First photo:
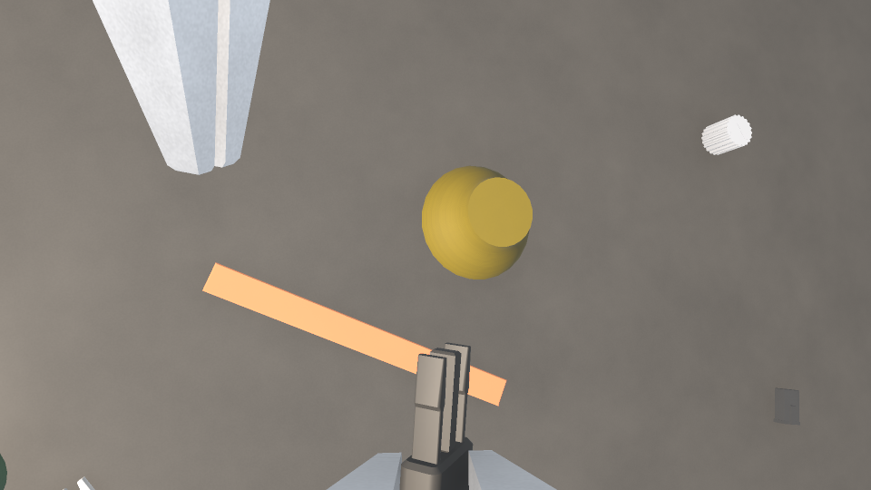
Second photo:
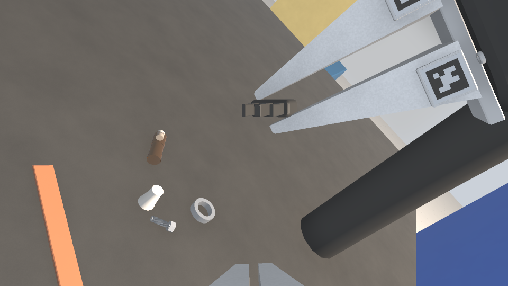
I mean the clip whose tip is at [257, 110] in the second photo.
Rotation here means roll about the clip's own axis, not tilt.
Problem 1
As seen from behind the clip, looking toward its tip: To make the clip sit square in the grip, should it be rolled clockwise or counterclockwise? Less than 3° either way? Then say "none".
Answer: Clockwise
